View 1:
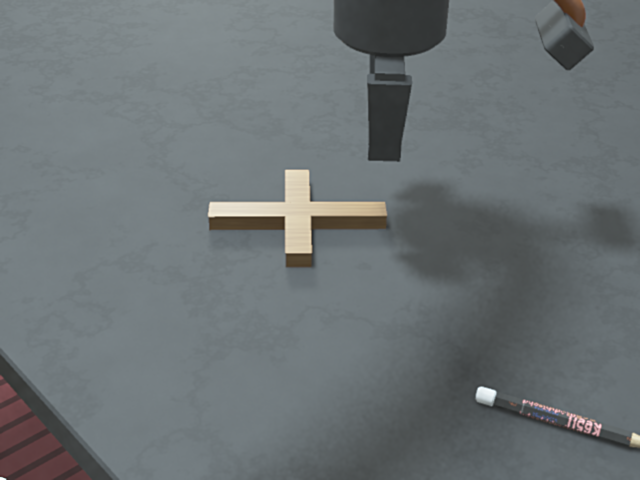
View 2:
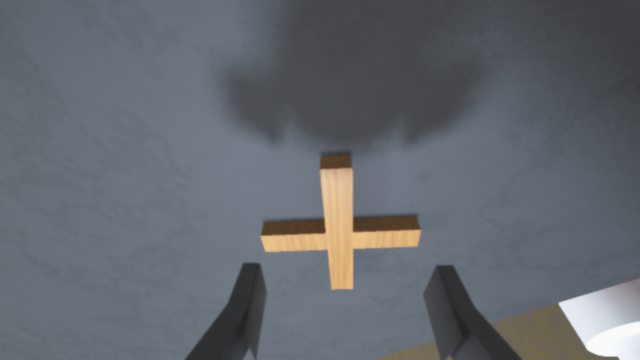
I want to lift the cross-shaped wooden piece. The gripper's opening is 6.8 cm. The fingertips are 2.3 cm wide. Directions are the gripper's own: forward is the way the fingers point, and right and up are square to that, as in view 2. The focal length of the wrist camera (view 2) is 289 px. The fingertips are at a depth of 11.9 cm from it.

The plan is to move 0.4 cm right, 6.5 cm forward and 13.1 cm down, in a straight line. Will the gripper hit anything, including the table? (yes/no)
no
